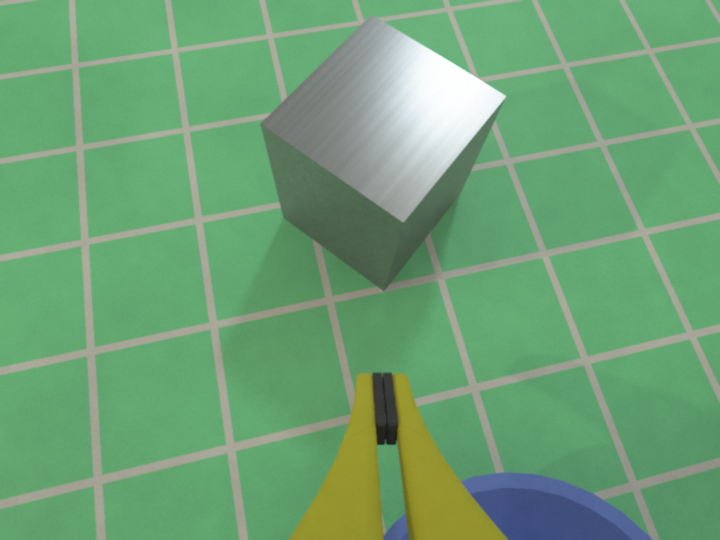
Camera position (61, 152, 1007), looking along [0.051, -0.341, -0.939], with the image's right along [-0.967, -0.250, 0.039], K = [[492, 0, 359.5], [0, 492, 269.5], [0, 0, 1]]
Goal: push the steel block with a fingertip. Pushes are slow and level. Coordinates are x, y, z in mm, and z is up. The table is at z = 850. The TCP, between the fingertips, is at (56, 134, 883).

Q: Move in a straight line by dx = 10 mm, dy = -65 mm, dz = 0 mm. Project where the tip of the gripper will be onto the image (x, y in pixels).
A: (400, 155)

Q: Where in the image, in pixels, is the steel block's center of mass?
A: (378, 166)

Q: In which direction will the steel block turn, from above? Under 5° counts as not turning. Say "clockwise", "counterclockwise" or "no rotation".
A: counterclockwise
